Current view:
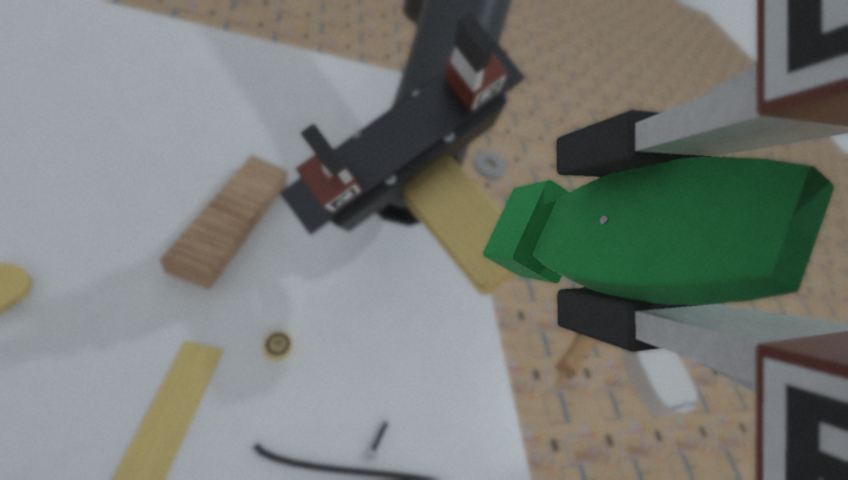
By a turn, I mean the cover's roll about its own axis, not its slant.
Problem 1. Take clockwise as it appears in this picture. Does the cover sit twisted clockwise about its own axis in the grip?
Yes
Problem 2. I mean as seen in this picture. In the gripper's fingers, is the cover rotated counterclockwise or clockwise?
Clockwise
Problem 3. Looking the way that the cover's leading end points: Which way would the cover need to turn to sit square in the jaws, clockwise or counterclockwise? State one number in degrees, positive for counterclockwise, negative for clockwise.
28
